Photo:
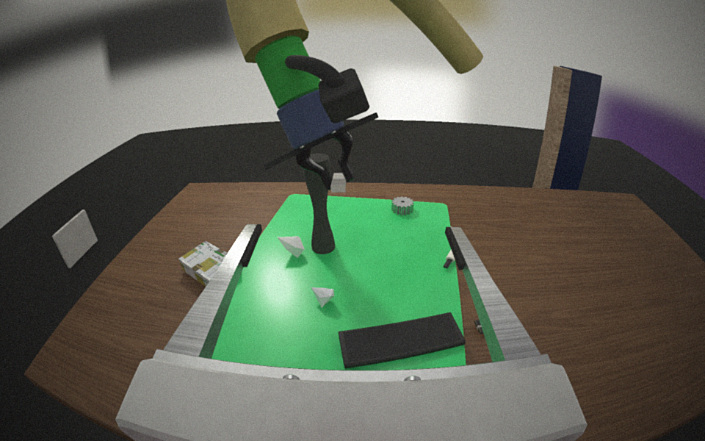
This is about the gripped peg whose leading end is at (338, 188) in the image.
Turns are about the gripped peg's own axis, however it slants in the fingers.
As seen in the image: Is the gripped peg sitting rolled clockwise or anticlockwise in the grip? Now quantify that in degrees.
22.5° clockwise

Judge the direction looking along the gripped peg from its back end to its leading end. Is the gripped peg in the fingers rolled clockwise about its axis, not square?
no

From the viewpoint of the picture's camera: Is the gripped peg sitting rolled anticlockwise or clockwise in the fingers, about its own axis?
clockwise
